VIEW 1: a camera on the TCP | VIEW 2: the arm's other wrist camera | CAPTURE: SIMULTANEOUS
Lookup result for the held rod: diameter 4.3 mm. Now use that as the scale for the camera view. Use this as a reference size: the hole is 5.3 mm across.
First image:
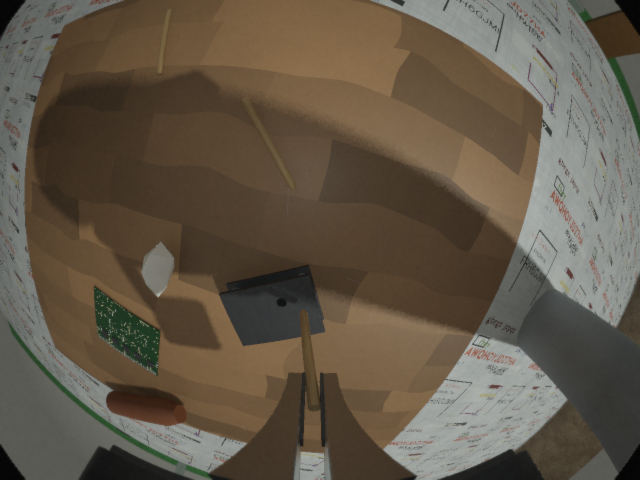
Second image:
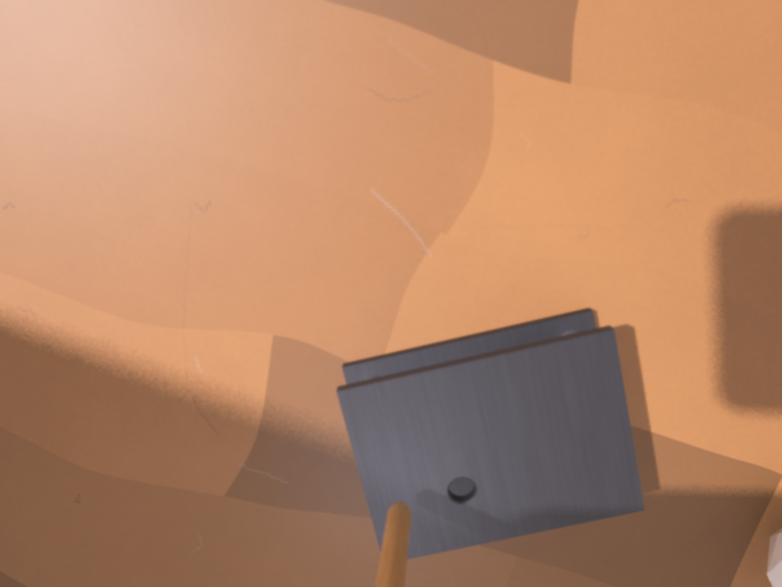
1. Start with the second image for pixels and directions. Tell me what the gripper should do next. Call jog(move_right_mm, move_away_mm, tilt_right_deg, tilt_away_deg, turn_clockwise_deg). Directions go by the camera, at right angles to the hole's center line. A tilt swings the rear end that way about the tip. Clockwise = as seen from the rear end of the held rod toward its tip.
jog(12.0, 2.0, 4, 3, 0)
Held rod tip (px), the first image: [303, 310]
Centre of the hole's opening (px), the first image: [281, 302]
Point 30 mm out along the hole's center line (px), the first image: [274, 336]
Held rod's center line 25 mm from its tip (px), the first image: [306, 342]
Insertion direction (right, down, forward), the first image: [-0.04, -0.26, 0.96]
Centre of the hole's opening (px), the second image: [462, 490]
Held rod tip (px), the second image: [400, 506]
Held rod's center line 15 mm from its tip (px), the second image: [394, 553]
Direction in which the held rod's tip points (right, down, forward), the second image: [0.08, -0.18, 0.98]
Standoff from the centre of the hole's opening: 7.0 mm
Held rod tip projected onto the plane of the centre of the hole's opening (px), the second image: [400, 487]
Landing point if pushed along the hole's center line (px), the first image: [303, 304]
